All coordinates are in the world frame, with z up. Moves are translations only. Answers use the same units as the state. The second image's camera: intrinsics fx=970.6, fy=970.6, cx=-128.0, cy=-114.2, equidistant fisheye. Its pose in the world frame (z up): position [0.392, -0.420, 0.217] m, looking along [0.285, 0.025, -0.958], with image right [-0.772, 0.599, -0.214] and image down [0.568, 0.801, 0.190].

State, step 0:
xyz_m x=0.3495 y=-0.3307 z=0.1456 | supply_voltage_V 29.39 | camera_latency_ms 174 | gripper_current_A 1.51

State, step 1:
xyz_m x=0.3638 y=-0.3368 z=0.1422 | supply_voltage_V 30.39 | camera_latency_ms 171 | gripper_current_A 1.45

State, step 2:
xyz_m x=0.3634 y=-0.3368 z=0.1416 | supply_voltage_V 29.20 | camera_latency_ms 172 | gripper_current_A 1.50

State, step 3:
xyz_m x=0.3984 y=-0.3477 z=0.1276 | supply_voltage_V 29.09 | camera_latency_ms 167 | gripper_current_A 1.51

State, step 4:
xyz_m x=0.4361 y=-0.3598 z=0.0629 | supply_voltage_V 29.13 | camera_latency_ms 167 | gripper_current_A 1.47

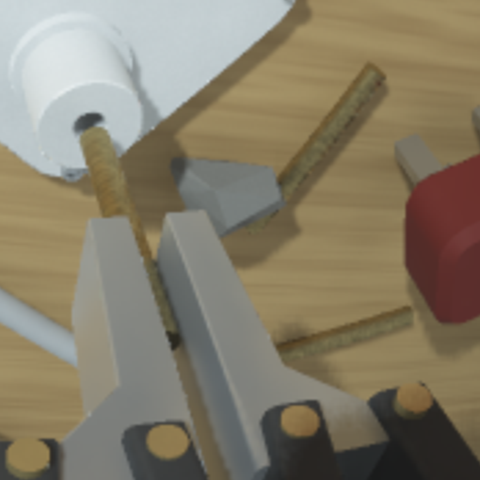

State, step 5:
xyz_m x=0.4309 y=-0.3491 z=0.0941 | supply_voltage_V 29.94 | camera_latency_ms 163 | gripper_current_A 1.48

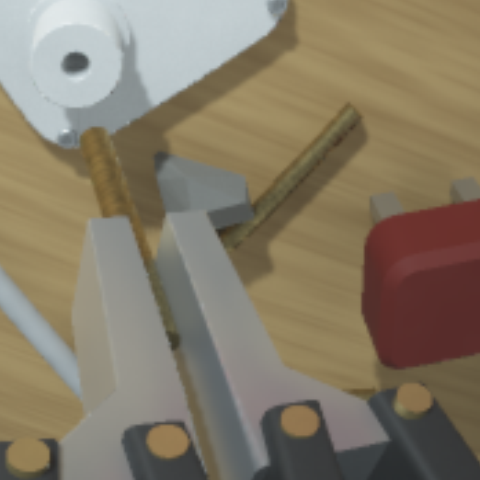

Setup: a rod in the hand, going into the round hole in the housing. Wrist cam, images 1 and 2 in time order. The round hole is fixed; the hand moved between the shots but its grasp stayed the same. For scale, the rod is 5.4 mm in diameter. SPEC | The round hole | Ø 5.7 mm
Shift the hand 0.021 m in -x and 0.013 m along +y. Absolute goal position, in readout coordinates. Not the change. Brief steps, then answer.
Now at x=0.4309 y=-0.3491 z=0.0941
Move by x=-0.0210 y=0.0130 z=0.0000
x: 0.4309 - 0.0210 = 0.4099
y: -0.3491 + 0.0130 = -0.3361
z: 0.0941 + 0.0000 = 0.0941
=> x=0.4099 y=-0.3361 z=0.0941
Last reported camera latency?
163 ms
